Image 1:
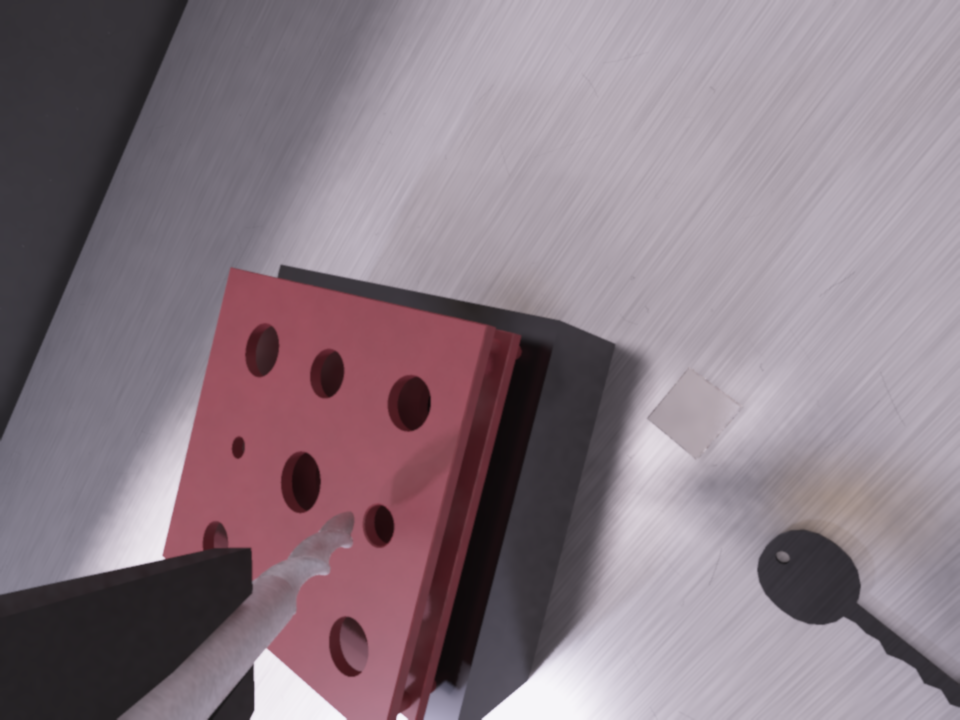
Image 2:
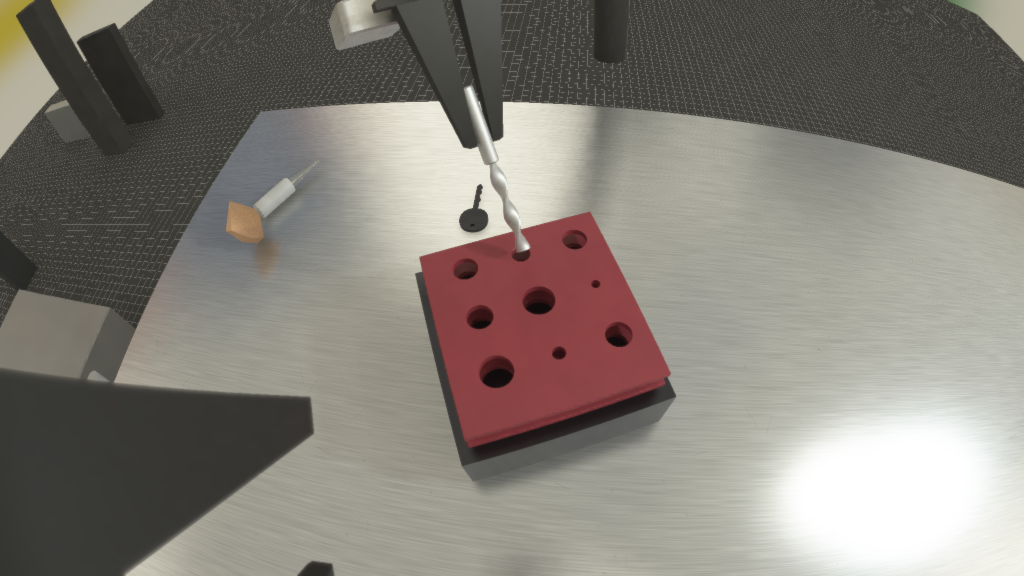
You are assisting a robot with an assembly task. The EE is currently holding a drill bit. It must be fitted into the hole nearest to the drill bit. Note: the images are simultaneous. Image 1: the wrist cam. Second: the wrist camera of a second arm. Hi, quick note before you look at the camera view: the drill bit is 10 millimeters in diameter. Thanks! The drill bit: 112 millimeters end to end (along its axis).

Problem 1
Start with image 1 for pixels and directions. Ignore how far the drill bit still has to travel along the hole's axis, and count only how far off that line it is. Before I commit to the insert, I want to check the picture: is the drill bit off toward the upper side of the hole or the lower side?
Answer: It's off toward the upper side in the picture.

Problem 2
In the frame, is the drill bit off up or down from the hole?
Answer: up

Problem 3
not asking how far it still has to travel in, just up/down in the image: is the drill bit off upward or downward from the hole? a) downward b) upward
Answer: b

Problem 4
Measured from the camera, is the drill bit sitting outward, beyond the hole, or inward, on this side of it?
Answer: Outward

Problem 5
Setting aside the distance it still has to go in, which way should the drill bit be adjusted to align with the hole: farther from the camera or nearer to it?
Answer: Nearer

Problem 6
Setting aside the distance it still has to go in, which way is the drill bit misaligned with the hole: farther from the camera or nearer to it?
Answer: Farther

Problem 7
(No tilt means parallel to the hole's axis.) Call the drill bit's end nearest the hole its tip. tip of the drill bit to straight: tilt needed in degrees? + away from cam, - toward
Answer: -33.5°

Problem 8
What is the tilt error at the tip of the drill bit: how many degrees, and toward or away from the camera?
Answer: 33.5° away from the camera

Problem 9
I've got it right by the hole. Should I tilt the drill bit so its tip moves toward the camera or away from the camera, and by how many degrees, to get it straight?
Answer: Tip toward the camera, 33.5°

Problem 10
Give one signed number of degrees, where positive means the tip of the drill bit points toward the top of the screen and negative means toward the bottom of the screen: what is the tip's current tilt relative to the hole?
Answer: 9.8
